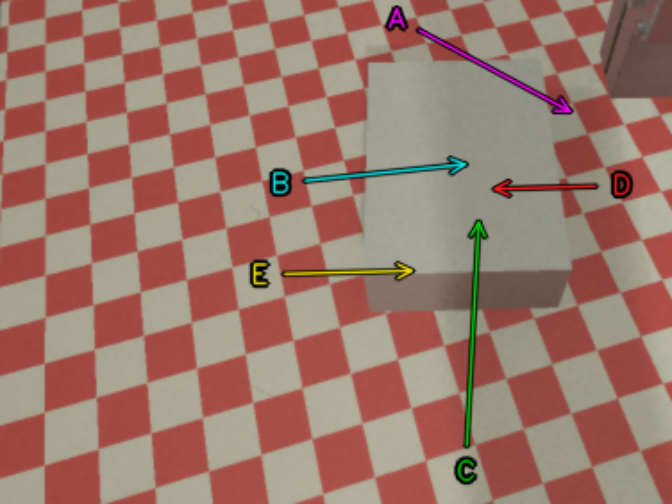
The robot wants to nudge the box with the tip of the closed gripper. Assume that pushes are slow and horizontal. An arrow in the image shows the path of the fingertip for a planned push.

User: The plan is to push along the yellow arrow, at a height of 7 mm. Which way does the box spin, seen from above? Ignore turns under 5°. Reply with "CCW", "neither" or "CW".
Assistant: CCW
